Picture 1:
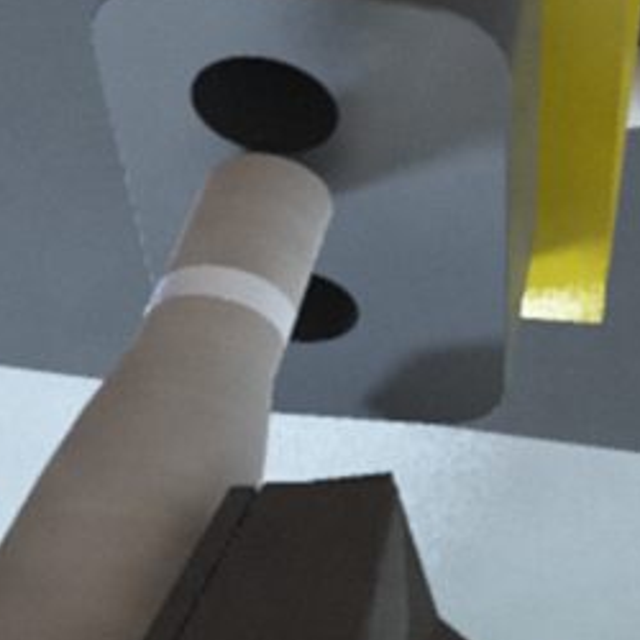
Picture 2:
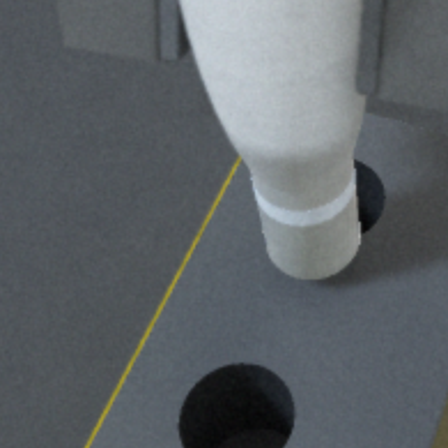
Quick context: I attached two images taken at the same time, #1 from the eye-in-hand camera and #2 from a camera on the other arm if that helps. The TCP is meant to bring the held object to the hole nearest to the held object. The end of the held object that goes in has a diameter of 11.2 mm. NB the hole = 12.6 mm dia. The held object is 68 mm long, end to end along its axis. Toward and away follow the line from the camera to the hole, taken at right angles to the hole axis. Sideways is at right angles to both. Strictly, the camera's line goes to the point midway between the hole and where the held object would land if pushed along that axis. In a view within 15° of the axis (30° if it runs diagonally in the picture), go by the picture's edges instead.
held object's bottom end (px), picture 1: (270, 193)
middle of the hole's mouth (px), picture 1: (265, 106)
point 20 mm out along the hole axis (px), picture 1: (189, 299)
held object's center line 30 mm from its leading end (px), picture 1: (144, 513)
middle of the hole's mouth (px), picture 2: (335, 198)
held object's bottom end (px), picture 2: (313, 240)
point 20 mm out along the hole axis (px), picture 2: (326, 100)
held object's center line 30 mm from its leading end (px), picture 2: (289, 79)
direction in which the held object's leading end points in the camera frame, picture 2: [0.00, 0.66, 0.75]
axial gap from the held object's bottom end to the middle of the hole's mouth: 3.0 mm
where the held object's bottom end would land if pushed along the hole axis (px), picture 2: (315, 253)
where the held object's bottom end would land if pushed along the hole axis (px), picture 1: (280, 167)
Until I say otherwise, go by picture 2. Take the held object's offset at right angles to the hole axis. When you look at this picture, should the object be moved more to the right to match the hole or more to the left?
right
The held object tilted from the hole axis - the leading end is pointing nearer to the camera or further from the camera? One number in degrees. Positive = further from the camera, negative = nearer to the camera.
-1
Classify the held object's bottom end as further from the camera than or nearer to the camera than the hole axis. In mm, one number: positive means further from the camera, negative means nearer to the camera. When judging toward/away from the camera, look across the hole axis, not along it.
-7.5
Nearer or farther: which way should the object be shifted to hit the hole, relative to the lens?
Farther
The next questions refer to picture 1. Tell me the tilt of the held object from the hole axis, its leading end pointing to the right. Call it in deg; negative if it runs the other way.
+1
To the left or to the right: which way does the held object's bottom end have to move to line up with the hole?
left
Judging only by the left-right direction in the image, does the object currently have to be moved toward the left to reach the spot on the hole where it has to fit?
Yes
